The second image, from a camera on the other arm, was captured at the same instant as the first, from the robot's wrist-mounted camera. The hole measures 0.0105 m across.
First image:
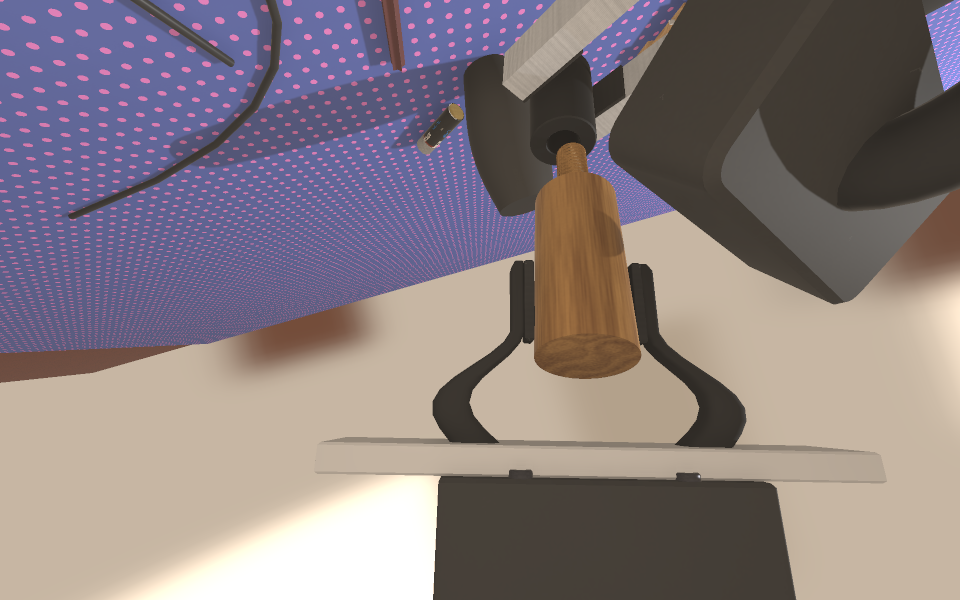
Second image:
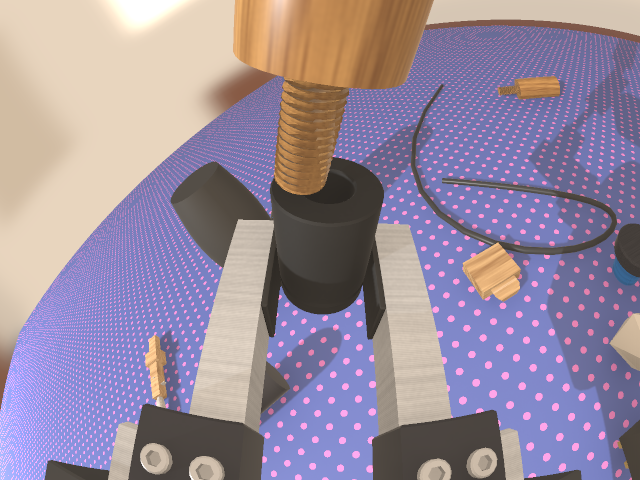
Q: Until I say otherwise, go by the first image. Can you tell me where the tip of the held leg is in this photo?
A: (571, 154)
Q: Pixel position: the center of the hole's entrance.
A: (562, 143)
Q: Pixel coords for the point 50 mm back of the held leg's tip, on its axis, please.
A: (579, 272)
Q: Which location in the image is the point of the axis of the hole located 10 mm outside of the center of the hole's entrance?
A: (564, 167)
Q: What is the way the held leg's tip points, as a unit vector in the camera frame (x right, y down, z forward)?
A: [0.08, -0.83, 0.55]
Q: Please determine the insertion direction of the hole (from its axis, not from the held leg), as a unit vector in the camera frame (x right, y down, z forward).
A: [0.04, -0.92, 0.39]
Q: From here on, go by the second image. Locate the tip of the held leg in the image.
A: (300, 177)
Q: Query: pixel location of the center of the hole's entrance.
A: (327, 184)
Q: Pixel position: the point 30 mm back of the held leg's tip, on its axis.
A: (329, 11)
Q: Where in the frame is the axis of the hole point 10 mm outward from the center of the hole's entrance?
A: (329, 136)
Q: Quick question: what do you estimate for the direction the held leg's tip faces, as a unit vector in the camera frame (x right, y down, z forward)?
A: [-0.14, 0.58, 0.80]
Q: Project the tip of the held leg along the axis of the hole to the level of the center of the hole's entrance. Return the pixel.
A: (300, 181)
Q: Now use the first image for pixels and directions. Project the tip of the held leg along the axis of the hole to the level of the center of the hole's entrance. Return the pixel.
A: (570, 152)
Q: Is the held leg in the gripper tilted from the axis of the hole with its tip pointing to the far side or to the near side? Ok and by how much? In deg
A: Far side, 11°
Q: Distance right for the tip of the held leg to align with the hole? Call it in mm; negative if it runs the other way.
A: -2
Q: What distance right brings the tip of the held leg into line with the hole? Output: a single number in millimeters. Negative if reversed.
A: -2
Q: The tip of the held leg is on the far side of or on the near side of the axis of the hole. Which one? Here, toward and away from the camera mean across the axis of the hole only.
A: Far side
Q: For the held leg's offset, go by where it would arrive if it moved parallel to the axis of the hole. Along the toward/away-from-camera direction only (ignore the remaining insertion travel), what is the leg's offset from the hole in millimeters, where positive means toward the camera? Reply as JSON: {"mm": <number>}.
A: {"mm": -5}
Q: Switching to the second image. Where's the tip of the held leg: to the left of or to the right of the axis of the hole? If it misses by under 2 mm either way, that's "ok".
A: Left
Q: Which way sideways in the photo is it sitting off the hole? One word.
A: left
